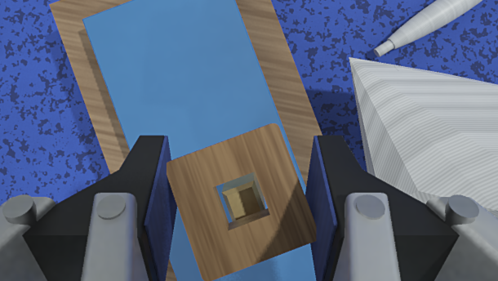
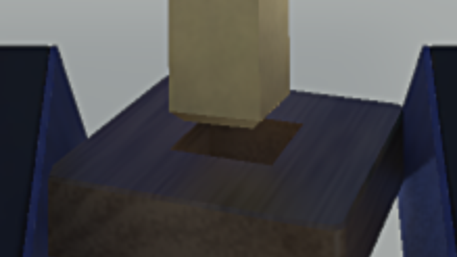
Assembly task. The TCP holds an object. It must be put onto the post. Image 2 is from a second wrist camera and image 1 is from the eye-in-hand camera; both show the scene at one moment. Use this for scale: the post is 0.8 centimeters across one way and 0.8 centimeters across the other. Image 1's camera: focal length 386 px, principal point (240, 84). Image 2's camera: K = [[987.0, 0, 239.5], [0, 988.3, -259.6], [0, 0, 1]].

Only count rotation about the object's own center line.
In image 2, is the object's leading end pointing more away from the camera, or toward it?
Toward

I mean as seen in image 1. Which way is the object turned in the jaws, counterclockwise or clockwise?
Counterclockwise

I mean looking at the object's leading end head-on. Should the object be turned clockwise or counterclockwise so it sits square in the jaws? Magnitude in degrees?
Counterclockwise, 20°

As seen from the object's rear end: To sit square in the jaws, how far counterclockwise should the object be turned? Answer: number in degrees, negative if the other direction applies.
-20
